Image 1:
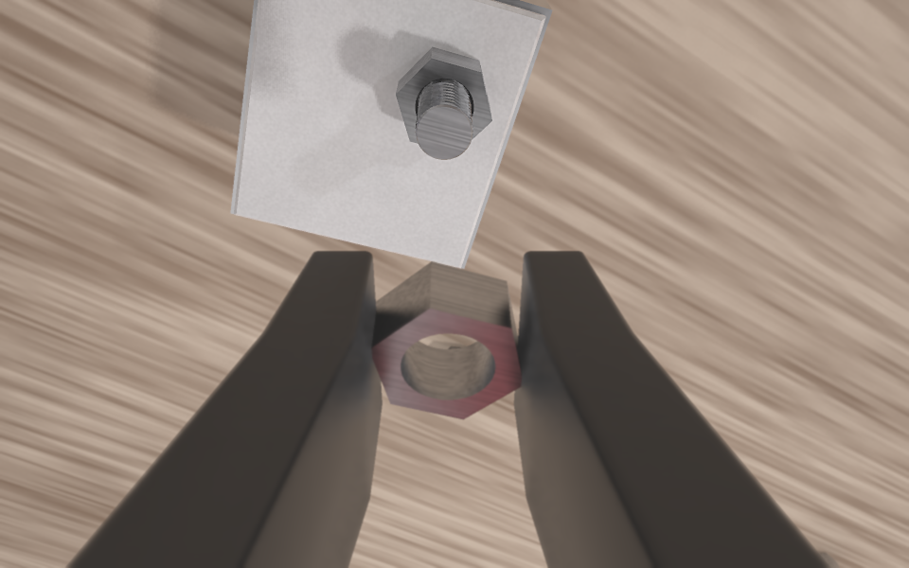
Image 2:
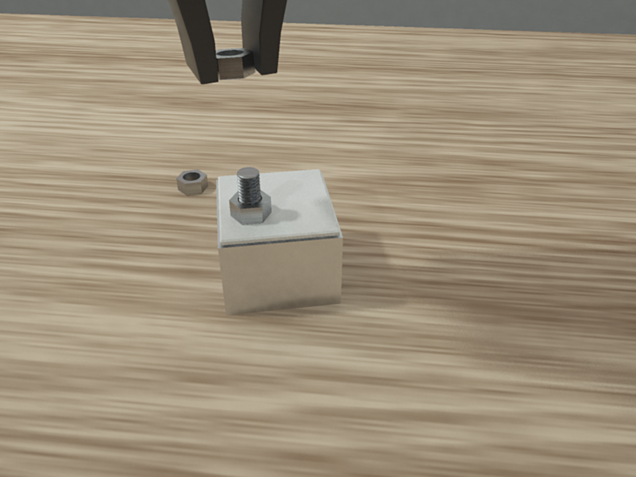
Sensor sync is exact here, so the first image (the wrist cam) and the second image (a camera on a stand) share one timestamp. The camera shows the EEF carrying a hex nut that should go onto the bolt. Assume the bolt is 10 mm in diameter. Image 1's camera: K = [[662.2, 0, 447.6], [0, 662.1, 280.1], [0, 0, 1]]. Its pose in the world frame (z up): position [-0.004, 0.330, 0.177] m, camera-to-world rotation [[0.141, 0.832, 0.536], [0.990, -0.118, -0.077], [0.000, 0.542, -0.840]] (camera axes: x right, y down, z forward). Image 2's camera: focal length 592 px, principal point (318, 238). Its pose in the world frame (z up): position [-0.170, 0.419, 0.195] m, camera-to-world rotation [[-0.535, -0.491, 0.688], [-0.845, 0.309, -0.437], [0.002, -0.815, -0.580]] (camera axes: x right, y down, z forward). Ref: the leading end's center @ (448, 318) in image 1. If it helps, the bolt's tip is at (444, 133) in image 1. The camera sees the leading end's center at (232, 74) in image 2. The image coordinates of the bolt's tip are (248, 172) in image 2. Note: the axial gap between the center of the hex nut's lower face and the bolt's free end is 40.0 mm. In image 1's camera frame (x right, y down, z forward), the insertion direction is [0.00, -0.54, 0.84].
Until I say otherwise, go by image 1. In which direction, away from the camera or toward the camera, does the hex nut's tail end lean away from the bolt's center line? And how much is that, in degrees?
away, 6°
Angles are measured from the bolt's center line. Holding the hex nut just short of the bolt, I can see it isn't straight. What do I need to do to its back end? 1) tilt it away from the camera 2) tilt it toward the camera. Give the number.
2
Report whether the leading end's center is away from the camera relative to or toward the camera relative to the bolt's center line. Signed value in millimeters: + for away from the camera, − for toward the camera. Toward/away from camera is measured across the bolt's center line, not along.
9
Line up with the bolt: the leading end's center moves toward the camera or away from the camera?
toward
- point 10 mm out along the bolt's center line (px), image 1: (443, 156)
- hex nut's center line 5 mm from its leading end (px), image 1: (448, 346)
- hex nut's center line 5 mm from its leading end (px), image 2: (231, 61)
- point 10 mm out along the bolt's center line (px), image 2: (246, 151)
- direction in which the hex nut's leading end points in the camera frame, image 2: [0.04, 0.87, 0.50]
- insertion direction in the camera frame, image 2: [0.00, 0.81, 0.58]
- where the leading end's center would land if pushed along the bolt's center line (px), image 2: (239, 163)
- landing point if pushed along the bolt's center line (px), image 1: (448, 182)
